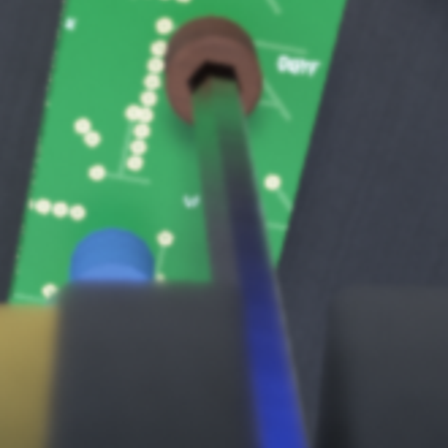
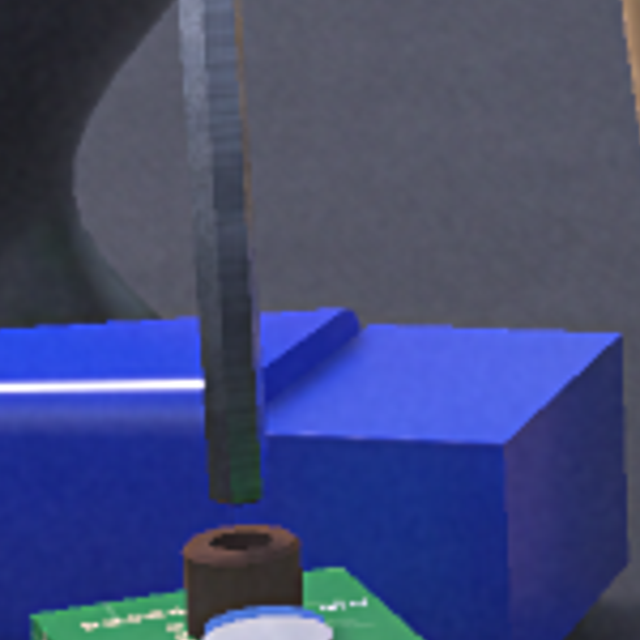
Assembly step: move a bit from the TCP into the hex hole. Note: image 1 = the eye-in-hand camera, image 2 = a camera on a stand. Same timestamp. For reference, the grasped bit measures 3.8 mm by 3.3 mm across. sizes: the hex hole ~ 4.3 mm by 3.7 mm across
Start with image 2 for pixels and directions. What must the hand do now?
It's lined up and straight, so guide it straight in.
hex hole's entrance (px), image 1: (214, 85)
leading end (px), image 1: (217, 100)
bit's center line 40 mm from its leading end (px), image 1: (260, 385)
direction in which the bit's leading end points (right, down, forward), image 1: [-0.01, -0.40, 0.92]
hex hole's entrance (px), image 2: (241, 540)
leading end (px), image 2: (240, 497)
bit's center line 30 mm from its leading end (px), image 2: (211, 21)
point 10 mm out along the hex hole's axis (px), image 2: (232, 385)
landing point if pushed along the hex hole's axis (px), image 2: (242, 540)
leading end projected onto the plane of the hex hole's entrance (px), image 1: (214, 86)
